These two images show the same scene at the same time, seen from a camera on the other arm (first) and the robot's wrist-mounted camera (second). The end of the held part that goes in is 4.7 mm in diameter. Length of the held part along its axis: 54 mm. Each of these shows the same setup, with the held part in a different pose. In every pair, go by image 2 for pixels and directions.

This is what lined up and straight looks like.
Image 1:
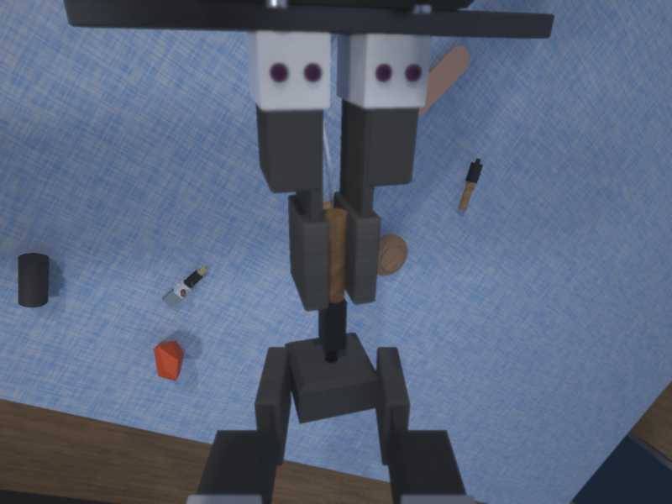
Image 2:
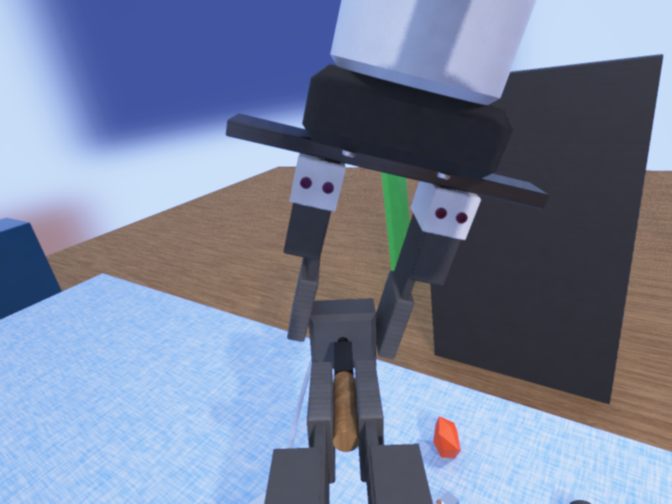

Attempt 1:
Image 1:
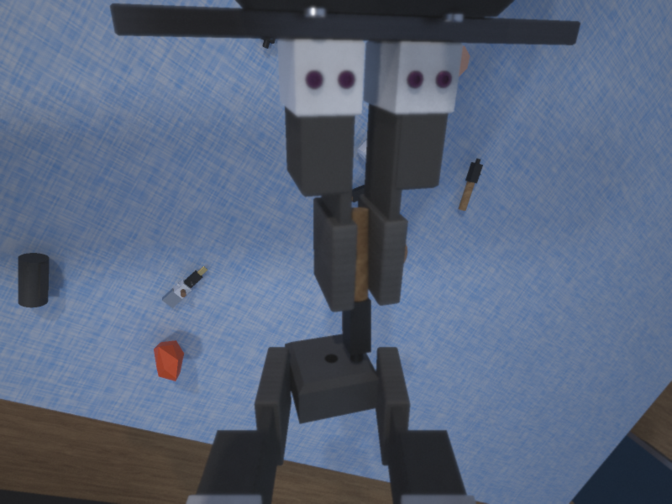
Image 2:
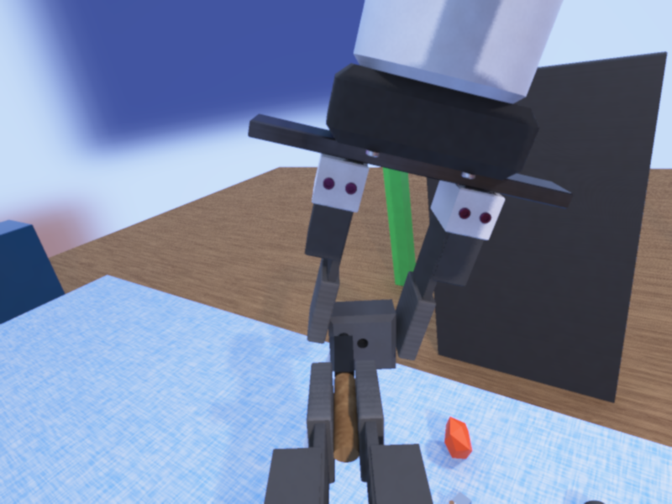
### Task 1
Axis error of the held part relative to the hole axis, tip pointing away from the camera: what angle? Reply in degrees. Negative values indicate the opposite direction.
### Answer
-10.8
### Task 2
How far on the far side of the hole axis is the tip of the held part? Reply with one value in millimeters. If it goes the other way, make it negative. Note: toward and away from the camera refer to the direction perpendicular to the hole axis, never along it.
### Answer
-5.4
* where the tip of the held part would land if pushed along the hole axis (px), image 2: [343, 333]

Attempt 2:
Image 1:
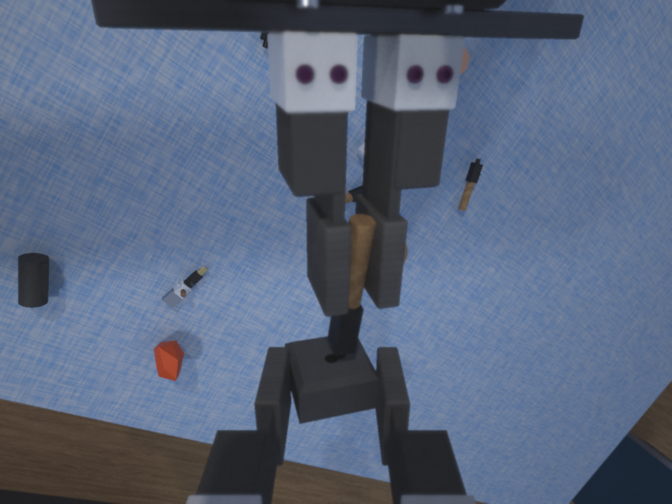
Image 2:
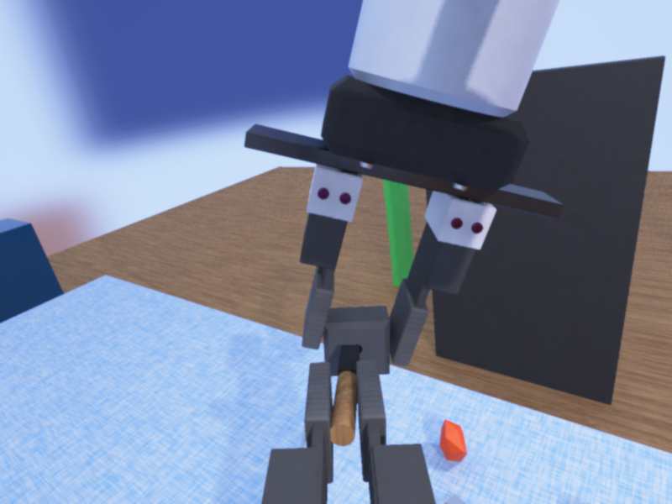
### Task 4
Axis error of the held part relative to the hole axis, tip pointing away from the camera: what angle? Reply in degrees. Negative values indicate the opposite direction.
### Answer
5.1
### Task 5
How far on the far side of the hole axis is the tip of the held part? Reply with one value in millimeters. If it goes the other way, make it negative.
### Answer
-1.9
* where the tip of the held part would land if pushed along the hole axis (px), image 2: [351, 346]

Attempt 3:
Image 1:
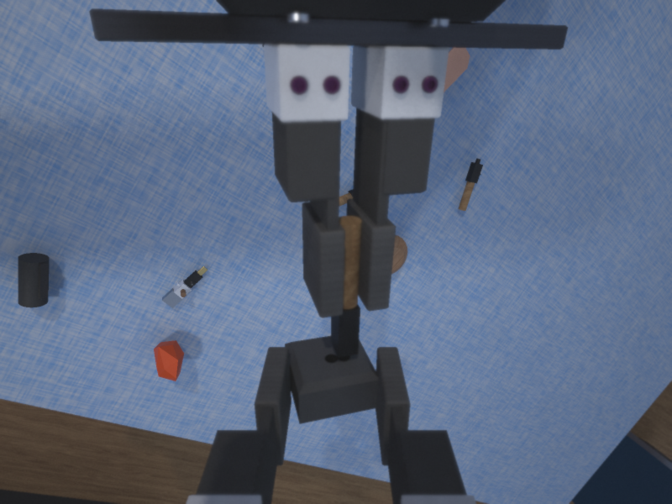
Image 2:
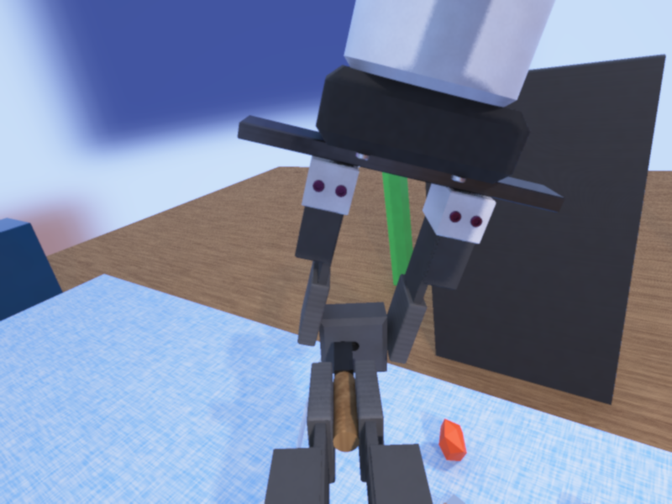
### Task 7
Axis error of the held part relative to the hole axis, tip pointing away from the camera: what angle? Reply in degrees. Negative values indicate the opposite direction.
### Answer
0.0
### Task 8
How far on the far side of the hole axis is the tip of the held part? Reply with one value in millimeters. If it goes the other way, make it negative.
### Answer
-0.8
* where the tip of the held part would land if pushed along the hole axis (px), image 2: [343, 345]

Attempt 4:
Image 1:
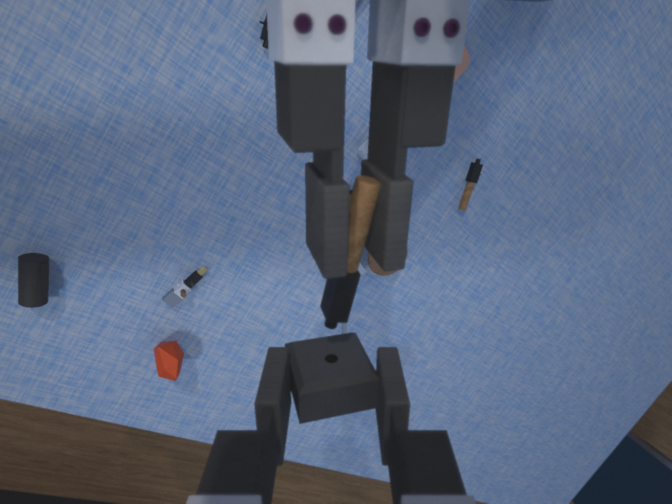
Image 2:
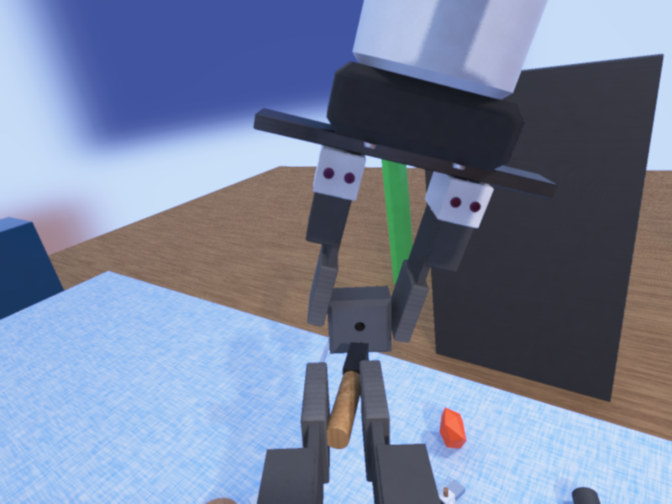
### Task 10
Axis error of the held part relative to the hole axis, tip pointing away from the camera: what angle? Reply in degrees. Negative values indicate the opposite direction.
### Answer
2.5
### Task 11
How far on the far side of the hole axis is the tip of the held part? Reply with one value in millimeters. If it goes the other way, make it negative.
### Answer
2.0
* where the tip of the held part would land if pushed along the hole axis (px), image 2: [359, 330]
